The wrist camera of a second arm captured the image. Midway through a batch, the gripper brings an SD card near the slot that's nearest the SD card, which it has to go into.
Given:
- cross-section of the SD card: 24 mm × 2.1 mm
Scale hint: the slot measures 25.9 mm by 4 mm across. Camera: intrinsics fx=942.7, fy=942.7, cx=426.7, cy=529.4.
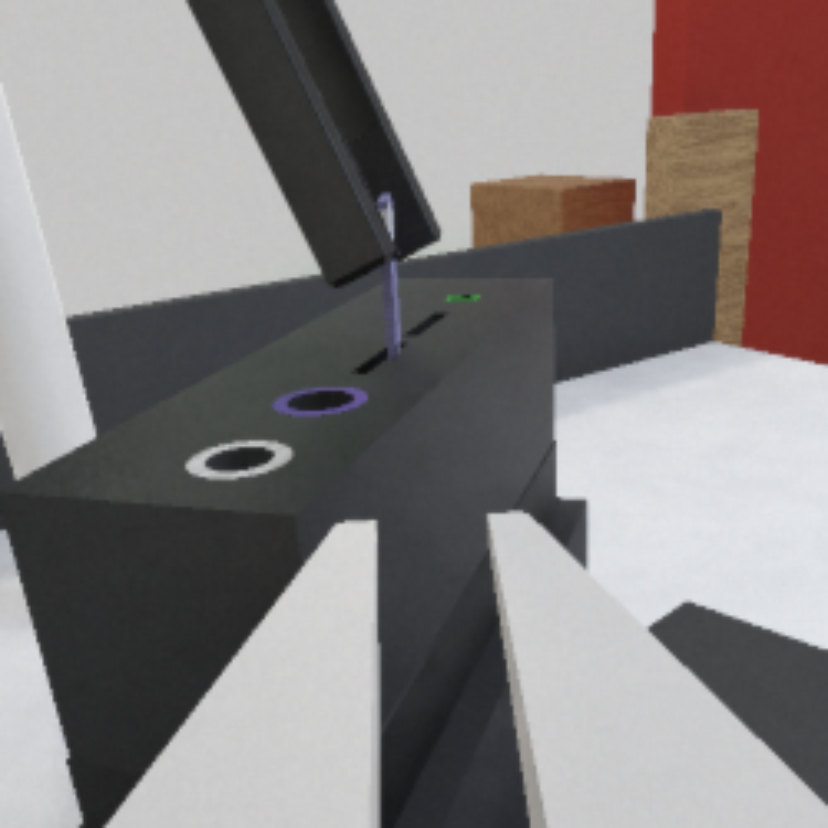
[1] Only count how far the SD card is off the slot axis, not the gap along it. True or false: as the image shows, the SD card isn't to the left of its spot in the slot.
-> True

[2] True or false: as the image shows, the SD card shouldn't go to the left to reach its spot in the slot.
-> False
